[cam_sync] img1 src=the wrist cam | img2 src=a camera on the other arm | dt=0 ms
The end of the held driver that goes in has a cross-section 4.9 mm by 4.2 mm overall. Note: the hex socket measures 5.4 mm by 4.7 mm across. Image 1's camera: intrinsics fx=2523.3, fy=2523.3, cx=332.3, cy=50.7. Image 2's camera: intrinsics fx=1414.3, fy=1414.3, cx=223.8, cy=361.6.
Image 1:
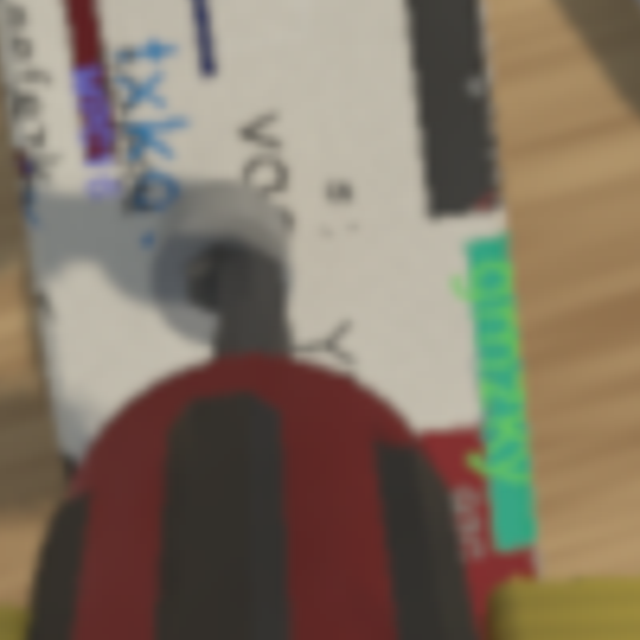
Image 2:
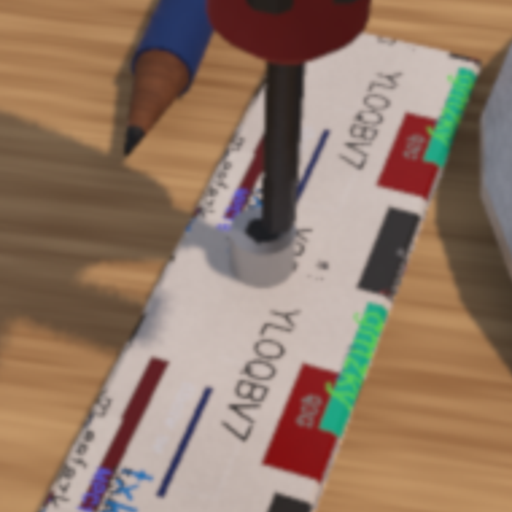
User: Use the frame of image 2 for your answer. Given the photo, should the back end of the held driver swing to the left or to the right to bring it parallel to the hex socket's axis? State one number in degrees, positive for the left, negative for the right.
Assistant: 0
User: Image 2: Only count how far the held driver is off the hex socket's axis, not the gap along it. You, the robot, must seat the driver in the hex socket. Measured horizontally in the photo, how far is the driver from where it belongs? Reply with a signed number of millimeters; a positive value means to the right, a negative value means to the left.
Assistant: +2 mm
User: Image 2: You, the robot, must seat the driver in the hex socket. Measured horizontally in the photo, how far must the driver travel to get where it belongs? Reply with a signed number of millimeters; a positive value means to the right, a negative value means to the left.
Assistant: -2 mm
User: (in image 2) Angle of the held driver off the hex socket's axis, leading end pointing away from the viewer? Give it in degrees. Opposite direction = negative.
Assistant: 0
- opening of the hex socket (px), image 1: (222, 281)
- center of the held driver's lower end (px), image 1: (252, 279)
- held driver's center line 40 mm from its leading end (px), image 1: (257, 572)
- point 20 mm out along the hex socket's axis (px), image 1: (219, 405)
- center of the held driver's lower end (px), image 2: (278, 223)
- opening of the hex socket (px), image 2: (263, 230)
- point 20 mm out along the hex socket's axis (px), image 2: (266, 119)
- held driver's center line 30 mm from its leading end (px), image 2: (286, 47)
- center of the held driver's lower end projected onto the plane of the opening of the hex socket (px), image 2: (277, 231)
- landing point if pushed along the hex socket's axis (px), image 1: (252, 271)
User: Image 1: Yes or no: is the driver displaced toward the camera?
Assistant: Yes
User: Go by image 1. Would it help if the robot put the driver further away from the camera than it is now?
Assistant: Yes
